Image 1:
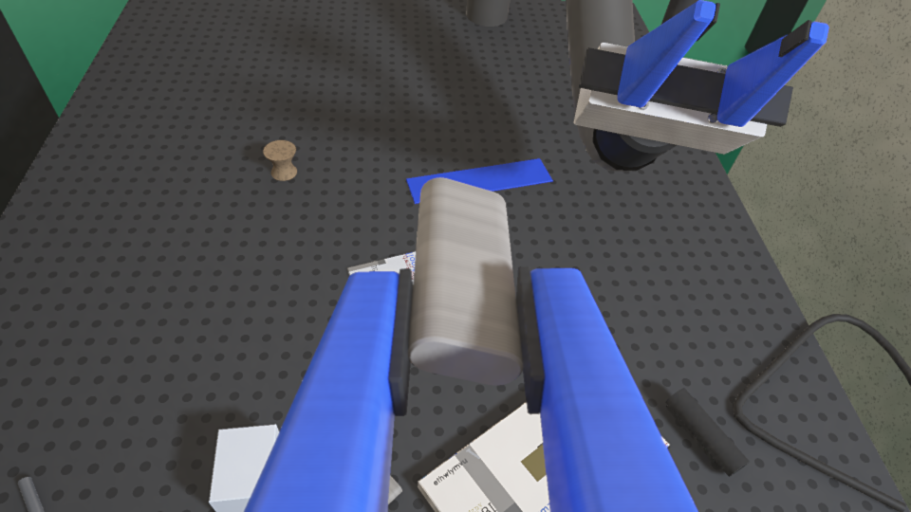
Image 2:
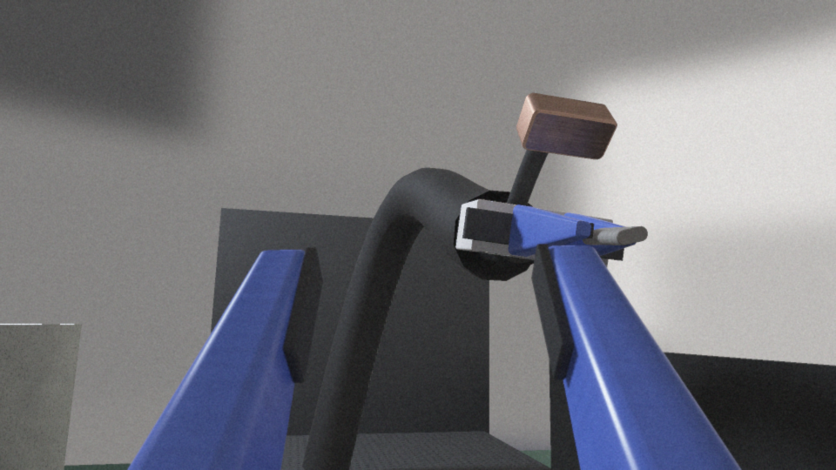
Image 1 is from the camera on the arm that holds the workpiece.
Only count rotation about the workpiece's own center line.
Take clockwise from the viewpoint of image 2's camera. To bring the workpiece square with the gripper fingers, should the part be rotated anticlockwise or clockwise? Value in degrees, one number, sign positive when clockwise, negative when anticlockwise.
20.2
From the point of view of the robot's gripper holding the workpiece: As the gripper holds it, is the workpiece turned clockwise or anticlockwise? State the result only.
Clockwise
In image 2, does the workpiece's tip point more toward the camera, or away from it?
Toward
